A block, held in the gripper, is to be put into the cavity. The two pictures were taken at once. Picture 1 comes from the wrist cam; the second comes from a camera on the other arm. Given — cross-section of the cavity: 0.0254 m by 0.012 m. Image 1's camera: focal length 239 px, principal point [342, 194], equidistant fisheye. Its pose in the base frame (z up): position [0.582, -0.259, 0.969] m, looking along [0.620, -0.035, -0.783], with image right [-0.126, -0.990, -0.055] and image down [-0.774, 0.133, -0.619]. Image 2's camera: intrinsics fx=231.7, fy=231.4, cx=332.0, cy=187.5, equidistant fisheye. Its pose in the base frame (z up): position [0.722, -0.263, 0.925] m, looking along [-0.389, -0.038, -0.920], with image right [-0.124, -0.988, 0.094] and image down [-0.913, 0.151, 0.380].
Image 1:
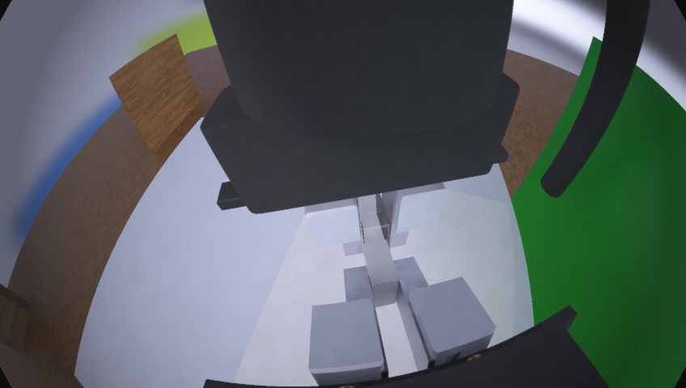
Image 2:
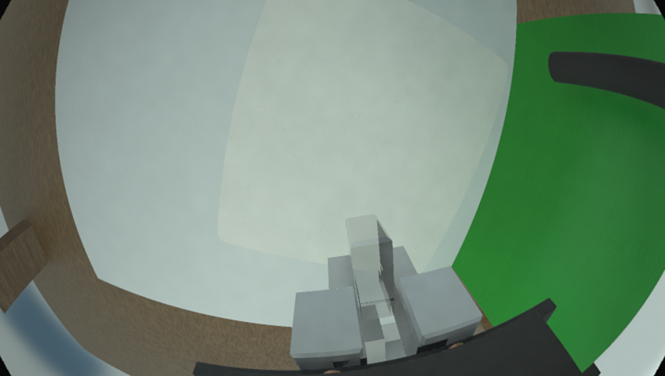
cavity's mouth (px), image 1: [376, 244]
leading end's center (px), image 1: [374, 256]
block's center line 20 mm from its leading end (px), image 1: [384, 293]
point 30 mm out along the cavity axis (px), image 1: [389, 296]
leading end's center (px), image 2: [368, 322]
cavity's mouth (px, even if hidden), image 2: [371, 299]
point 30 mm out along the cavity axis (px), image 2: [374, 339]
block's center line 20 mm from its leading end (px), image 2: [371, 346]
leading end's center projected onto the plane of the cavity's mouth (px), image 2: [366, 306]
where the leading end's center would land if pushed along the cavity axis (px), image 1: [370, 240]

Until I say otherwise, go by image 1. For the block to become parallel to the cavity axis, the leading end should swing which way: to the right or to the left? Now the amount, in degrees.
right, 1.2°

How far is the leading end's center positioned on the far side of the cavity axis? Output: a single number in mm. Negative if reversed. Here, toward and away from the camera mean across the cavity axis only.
-5

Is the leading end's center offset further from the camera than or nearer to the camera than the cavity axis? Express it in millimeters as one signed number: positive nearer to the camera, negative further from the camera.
+5

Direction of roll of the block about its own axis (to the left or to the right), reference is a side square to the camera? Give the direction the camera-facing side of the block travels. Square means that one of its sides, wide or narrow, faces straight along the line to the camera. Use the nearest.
right

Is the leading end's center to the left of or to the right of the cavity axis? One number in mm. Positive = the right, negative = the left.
-2

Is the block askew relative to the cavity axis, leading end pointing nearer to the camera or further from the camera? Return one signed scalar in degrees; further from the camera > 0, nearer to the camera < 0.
-0.7
